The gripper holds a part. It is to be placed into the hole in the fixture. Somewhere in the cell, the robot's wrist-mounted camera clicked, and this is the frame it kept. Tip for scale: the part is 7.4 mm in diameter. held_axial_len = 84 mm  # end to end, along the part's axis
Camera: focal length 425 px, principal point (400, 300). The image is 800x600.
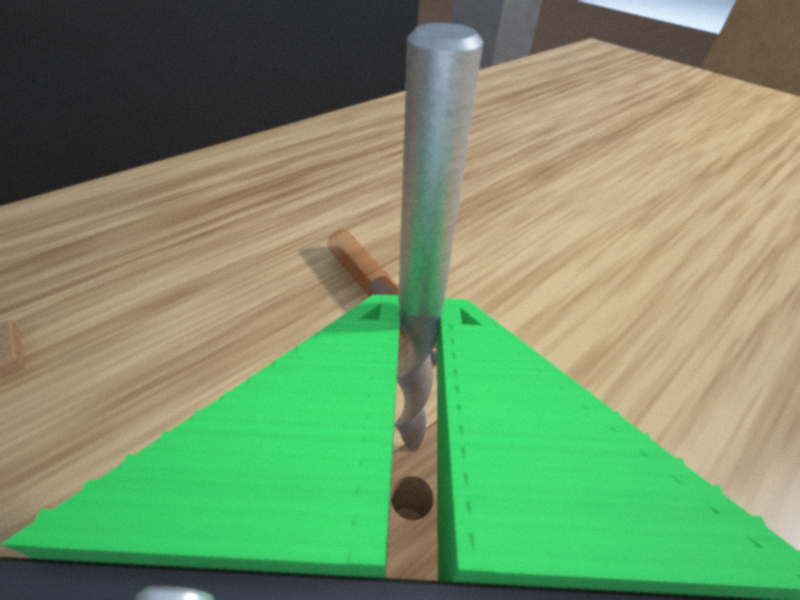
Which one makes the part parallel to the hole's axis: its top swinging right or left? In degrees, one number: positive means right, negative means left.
1

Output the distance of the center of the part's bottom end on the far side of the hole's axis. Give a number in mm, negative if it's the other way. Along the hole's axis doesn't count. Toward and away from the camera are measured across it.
13

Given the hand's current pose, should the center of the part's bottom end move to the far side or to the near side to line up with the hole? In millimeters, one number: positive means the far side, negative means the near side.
-13

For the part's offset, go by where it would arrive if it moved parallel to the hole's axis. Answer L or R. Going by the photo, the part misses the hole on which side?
L

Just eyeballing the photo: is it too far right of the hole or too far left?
It's too far left.
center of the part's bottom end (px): (408, 437)
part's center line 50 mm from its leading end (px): (422, 286)
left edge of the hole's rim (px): (391, 493)
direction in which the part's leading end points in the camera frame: [-0.03, 0.70, 0.72]
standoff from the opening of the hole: 0 mm
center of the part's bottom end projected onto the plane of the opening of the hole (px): (408, 438)
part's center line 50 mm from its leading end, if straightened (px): (429, 286)
